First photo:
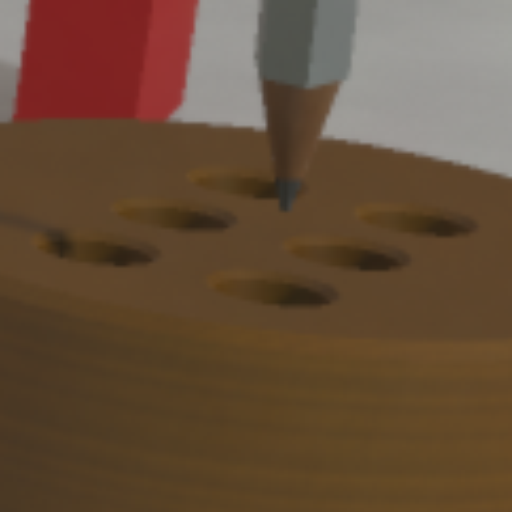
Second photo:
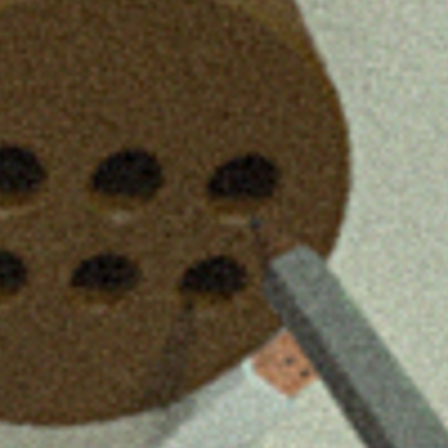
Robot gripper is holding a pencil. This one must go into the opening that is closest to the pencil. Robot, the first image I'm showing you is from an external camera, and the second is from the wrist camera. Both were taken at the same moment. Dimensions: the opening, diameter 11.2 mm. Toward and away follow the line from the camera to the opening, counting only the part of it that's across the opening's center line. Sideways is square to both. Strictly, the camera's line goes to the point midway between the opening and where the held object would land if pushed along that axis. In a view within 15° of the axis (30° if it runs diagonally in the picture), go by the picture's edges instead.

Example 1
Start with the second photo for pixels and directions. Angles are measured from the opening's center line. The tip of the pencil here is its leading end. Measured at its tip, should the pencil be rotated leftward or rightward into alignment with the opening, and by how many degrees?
Rightward, 10°
